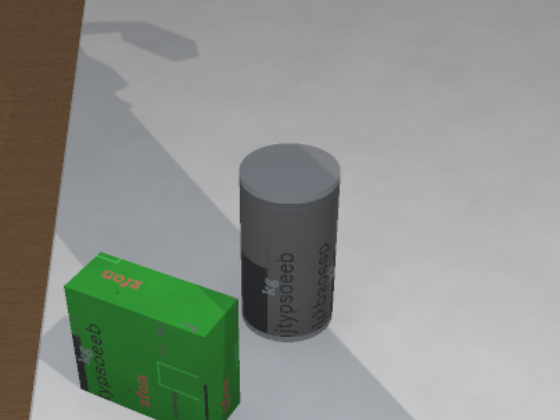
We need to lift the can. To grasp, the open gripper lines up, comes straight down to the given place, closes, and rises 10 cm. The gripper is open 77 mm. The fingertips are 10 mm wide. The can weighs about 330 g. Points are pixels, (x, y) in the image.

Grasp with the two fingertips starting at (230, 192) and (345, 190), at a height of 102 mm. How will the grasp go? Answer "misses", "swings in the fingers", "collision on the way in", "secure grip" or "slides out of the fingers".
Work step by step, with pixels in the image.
Way in: clear.
The fingers overlap it by 20 mm from their tips.
Width at the pads: 65 mm
Once gripped, the pads press on it head-on.
Weight: about 330 g
Center of mass: (288, 244), 4 mm horizontally from the middle of where it's gripped
The pads can hold that.
Answer: secure grip
